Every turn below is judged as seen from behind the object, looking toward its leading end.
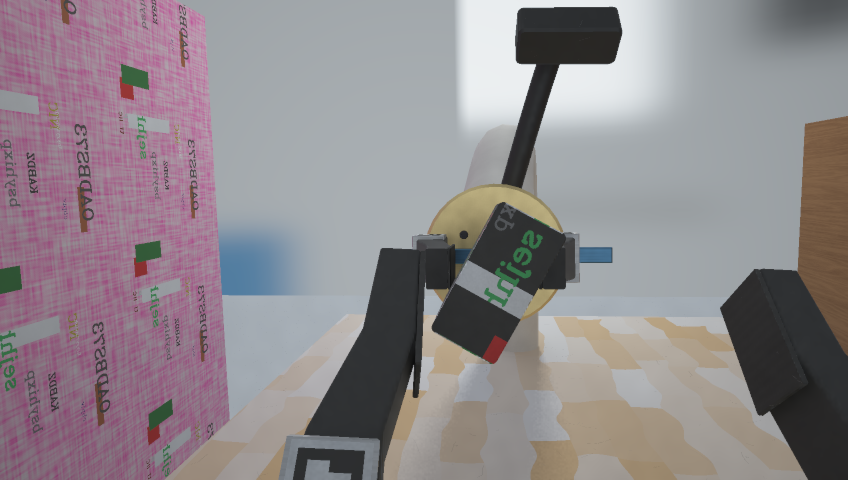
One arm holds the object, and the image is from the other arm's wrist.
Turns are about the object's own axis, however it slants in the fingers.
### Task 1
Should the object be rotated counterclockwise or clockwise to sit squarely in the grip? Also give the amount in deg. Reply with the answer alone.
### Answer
29.5° clockwise
